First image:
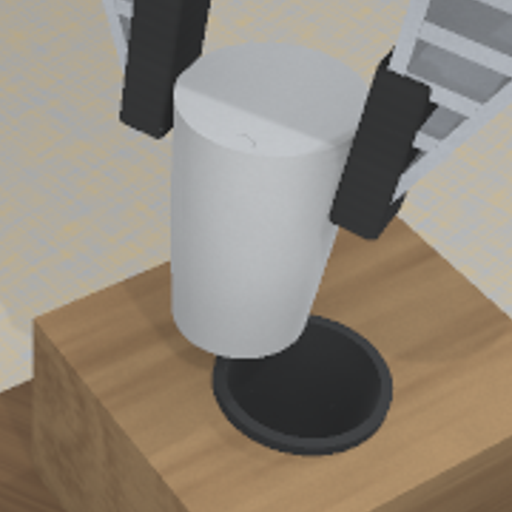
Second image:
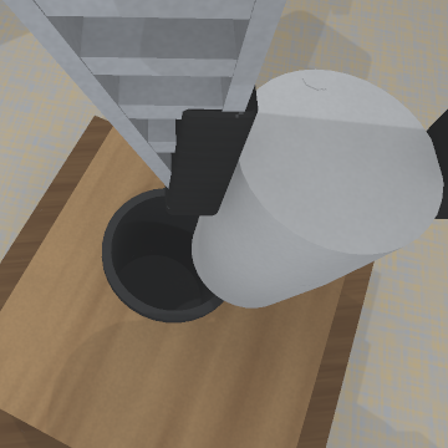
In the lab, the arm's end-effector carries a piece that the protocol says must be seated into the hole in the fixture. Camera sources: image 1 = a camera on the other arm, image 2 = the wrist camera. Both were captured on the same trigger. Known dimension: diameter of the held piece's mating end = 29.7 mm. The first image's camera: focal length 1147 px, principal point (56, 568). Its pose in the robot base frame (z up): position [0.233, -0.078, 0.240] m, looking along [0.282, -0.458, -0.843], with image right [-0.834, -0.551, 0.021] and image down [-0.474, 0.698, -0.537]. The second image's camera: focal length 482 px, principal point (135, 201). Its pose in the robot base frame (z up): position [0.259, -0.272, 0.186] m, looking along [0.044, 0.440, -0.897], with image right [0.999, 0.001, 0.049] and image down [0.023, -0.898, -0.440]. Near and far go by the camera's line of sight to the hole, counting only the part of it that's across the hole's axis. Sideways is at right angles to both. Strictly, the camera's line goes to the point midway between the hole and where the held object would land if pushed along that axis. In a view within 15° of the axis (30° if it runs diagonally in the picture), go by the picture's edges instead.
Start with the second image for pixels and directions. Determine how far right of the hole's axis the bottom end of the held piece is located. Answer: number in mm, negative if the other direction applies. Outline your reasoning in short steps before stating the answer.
Tip at (245, 253), hole at (171, 250)
Gap along the axis ≈ 6.1 mm
Pushed straight in, it lands at (239, 261)
Its miss has a component of 65.0 px right
Scale that way ≈ 4.15 px/mm
Offset = 65.0 / 4.15 = 15.7 mm
=> 15.7
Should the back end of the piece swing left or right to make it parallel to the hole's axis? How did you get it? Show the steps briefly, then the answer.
Tip at (245, 253)
30 mm back along its center line: (297, 197)
If it were straight, that would be at (288, 194)
The difference has a component of 9.5 px right
At about 5.84 px/mm, that's 9.5 / 5.84 = 1.6 mm
Its back end leans asin(1.6 / 30) = 3° that way, so its tip points left
=> Left
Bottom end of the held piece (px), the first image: (239, 311)
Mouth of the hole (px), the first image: (303, 377)
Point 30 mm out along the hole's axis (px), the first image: (338, 257)
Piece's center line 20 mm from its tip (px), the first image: (252, 226)
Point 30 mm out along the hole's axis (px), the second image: (190, 194)
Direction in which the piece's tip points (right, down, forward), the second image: [-0.10, 0.42, 0.90]
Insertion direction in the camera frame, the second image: [-0.05, 0.44, 0.90]
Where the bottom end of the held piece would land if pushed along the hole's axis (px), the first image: (234, 333)
